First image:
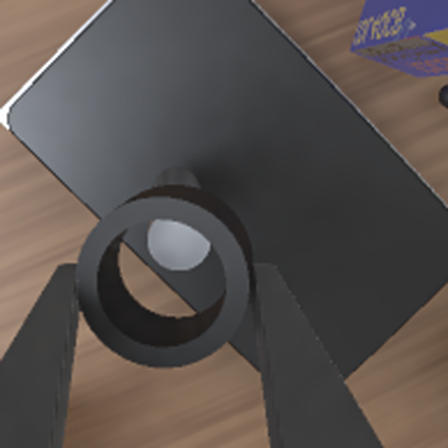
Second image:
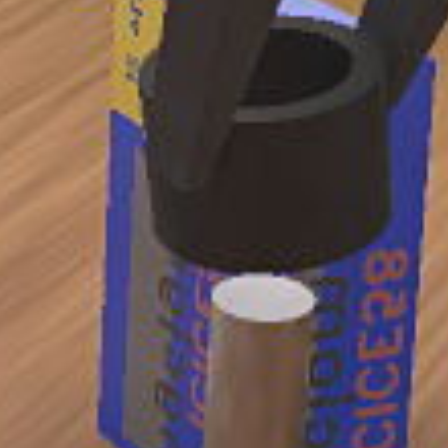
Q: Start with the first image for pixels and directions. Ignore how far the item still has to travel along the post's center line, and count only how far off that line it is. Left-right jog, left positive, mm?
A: -0.7 mm

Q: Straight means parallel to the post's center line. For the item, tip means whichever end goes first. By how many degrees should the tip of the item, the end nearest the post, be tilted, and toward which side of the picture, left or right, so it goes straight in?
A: 7.6° to the left

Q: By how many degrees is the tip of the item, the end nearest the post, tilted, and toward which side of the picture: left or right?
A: 7.6° to the right

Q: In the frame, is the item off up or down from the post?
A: down

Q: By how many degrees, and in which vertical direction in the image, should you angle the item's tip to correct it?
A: 3.2° up

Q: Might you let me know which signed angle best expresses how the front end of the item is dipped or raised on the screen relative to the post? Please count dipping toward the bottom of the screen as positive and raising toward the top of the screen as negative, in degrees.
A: +3.2°

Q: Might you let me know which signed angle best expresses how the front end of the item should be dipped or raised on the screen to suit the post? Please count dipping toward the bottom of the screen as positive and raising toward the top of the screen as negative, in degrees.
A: -3.2°
